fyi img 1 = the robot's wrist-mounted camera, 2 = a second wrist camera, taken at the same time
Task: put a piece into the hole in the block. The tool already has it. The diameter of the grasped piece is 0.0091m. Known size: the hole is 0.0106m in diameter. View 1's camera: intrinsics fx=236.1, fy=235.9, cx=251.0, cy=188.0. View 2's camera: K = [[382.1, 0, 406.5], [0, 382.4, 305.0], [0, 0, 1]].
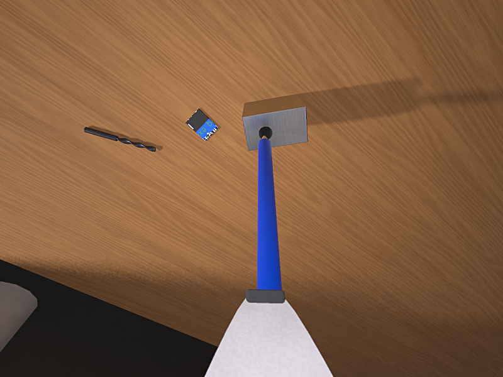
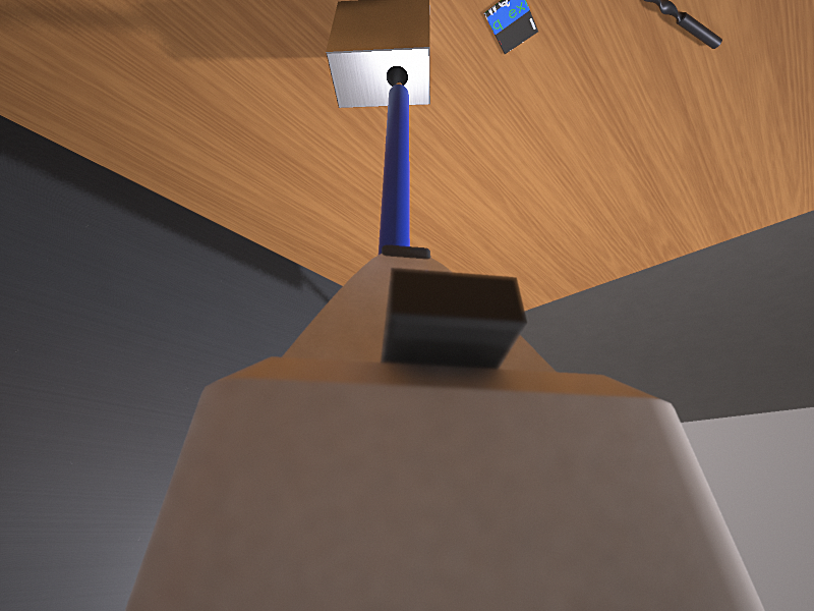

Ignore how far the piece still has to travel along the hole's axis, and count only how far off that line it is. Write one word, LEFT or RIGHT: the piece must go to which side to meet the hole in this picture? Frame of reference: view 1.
RIGHT

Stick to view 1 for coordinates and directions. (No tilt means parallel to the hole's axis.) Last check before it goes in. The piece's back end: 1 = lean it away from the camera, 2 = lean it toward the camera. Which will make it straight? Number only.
2

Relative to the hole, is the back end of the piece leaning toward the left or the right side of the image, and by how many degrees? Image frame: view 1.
Toward the left side, 2 degrees

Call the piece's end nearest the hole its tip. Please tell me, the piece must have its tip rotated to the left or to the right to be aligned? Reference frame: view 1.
To the left.

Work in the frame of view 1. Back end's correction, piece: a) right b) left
a
